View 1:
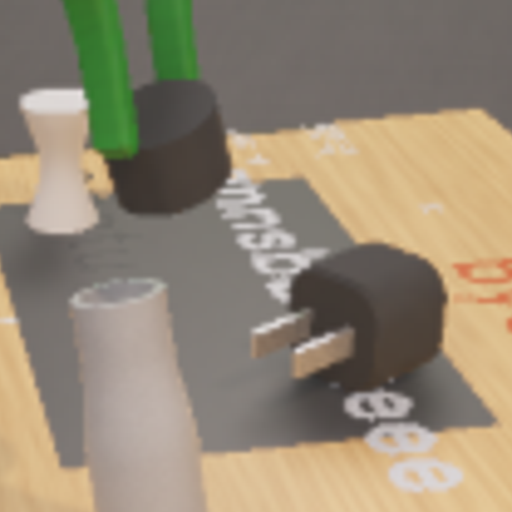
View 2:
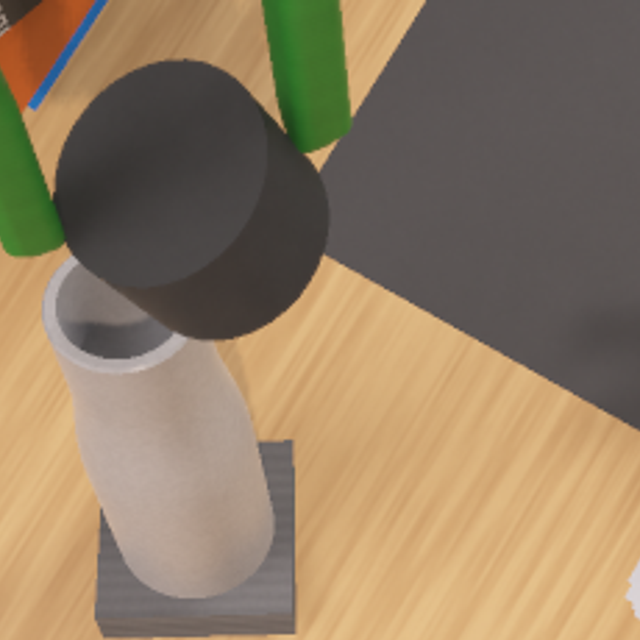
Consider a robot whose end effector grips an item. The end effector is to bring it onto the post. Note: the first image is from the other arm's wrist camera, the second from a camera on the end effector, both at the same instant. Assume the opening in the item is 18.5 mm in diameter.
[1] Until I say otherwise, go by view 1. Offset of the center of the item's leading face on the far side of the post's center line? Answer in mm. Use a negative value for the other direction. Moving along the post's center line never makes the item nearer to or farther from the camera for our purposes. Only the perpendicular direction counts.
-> 5.9

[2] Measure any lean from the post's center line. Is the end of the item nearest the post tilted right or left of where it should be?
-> right

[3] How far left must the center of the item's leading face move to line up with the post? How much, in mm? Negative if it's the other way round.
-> 13.1

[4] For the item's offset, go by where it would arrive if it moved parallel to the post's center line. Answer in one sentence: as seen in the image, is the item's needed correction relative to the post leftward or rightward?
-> Its needed correction is leftward.

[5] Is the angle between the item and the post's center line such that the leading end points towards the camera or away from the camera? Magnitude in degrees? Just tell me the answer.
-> Away, 21 degrees

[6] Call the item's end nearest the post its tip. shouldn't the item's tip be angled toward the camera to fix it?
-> yes
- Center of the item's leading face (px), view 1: (174, 181)
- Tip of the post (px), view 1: (116, 292)
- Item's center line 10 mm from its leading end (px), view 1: (160, 133)
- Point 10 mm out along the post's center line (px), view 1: (108, 237)
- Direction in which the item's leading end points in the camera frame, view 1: [0.33, 0.68, 0.65]
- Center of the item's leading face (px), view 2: (228, 235)
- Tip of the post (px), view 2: (121, 302)
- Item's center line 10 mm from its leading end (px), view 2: (179, 191)
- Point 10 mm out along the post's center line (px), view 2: (102, 246)
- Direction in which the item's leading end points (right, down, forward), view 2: [0.32, 0.15, 0.94]
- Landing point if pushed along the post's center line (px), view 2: (249, 331)
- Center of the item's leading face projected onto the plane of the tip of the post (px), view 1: (186, 272)

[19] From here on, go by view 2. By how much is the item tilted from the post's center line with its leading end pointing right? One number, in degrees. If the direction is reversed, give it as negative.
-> 21

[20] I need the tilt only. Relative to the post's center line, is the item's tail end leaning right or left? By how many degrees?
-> Left, 21 degrees
